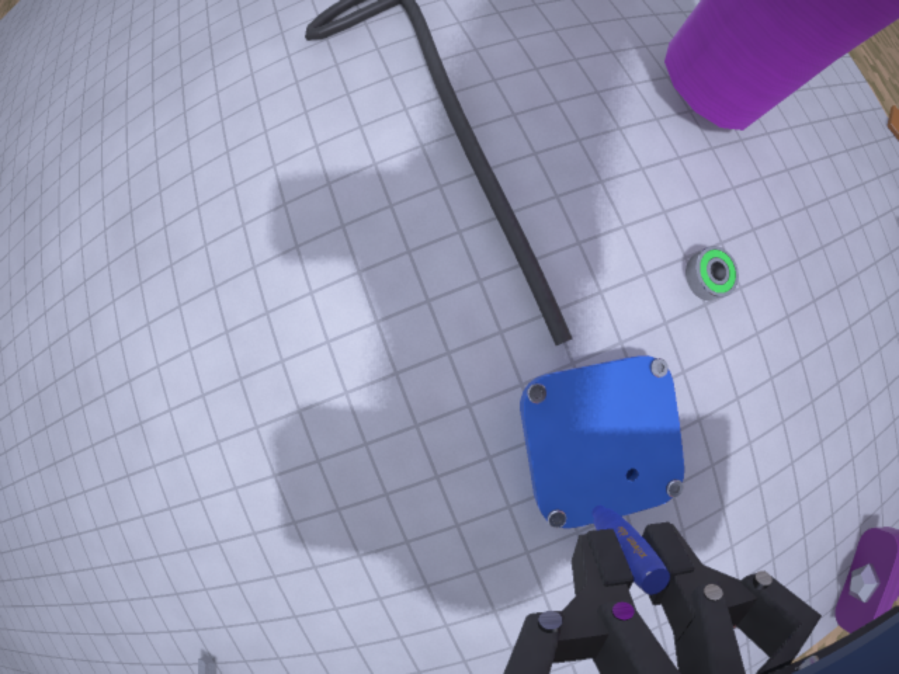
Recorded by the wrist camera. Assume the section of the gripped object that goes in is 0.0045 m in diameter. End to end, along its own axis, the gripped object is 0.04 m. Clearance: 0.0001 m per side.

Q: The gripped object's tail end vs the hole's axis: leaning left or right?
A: right

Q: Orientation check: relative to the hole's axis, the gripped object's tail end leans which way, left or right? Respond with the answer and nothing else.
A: right

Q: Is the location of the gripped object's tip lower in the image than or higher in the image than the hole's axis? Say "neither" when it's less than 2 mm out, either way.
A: lower

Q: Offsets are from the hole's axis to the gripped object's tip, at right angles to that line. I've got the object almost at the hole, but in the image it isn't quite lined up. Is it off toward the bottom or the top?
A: bottom

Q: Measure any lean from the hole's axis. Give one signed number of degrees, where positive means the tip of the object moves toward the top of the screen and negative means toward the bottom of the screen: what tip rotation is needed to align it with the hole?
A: -7

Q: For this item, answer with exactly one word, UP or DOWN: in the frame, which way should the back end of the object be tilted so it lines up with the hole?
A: UP
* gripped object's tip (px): (598, 511)
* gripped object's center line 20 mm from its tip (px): (623, 541)
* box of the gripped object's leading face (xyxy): [591, 504, 605, 518]
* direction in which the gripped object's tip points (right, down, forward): [-0.01, -0.03, 1.00]
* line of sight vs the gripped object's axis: 32°
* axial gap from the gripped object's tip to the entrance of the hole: 22.2 mm
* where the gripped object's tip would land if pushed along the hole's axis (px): (581, 492)
